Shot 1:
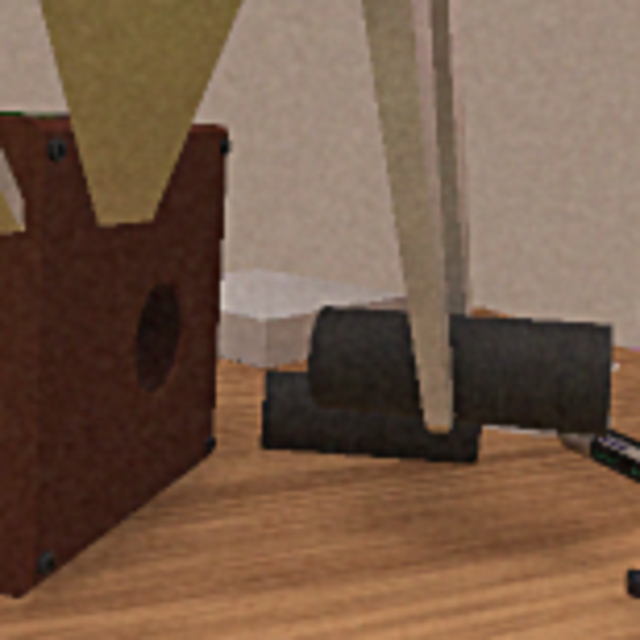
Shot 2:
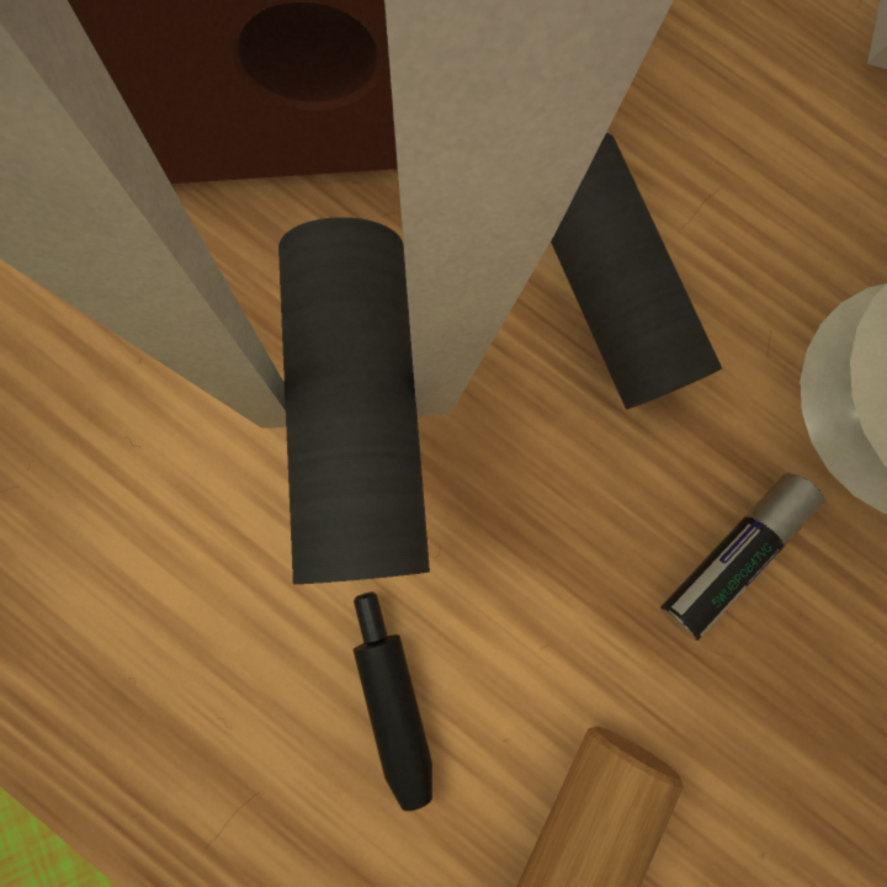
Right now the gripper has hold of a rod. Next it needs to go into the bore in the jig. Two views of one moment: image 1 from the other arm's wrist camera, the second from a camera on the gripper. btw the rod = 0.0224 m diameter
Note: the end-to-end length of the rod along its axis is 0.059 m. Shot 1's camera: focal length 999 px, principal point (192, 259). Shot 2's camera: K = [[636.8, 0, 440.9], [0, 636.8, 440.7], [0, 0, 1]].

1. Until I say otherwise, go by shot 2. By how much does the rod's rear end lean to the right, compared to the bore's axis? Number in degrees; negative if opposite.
0

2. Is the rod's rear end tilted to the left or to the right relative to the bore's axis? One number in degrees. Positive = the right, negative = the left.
0

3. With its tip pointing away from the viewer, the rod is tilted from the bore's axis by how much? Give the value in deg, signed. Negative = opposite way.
3
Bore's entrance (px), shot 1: (161, 338)
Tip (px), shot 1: (322, 356)
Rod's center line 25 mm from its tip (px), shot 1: (438, 366)
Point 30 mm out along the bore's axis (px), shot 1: (285, 355)
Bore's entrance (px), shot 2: (309, 62)
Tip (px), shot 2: (342, 249)
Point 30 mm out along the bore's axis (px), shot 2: (319, 212)
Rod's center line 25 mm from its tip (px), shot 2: (350, 382)
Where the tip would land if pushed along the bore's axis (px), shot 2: (329, 61)
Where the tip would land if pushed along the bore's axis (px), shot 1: (168, 335)

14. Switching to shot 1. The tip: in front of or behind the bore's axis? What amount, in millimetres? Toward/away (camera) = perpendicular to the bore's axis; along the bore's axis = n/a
3.5 mm behind
